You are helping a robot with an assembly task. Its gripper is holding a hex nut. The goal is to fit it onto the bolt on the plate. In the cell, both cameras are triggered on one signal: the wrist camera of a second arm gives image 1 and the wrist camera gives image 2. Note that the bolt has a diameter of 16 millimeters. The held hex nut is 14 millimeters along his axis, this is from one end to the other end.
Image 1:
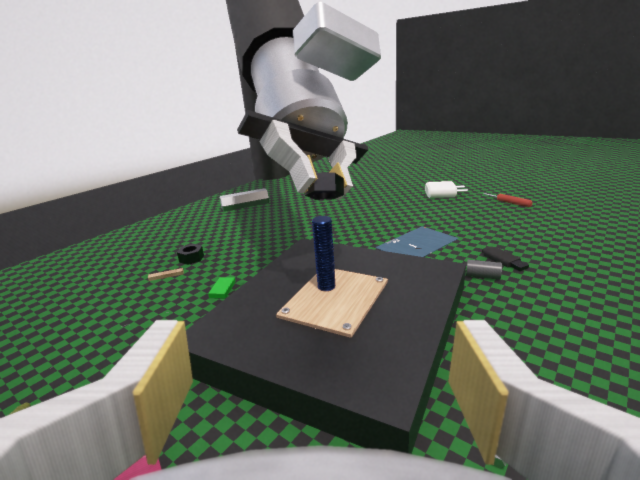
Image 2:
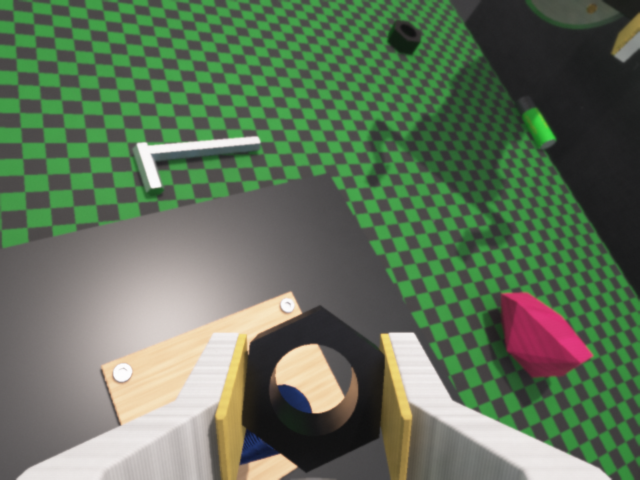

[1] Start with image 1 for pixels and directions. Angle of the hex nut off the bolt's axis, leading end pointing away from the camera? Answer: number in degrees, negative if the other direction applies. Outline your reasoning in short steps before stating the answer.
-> If it were straight, the hex nut would be seen about 72° from end-on
It's seen about 105° from end-on
Its back end leans 105 - 72 = 33° away from the camera, so its leading end points towards the camera
So: -33

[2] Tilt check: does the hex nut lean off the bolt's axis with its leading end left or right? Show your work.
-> Leading end at (324, 195)
10 mm back along its center line: (324, 182)
If it were straight, that would be at (323, 182)
The difference has a component of 0.7 px right
At about 1.34 px/mm, that's 0.7 / 1.34 = 0.5 mm
Its back end leans asin(0.5 / 10) = 3° that way, so its leading end points left
So: Left

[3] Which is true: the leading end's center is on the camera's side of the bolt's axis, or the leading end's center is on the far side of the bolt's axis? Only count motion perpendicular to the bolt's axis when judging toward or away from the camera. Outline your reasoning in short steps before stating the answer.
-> Image 1: leading end at (324, 195), bolt at (321, 219)
Image 2: leading end at (313, 373), bolt at (284, 416)
Let g be the gap along the axis, d the offset away from image 1's camera, and s the offset to the right in image 1
s ≈ 3.5 mm
In image 1 it looks 17.5 mm out along the axis: 0.93 g + 0.37 d = 17.5
In image 2 it looks 9.0 mm out along the axis: 0.34 g - 0.8 d - 0.5 s = 9.0
Solving: g = 20.7 mm, d = -4.7 mm
So: Camera's side
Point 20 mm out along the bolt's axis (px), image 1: (319, 194)
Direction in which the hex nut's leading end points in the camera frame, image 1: [0.02, 0.99, -0.16]
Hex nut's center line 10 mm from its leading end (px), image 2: (313, 385)
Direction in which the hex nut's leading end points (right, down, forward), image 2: [0.00, 0.10, 1.00]
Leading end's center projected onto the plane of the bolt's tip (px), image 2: (283, 392)
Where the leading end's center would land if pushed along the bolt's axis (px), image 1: (326, 221)

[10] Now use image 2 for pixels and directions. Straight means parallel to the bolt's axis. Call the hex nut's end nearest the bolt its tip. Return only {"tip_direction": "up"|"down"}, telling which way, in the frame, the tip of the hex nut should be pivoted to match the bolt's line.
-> {"tip_direction": "down"}
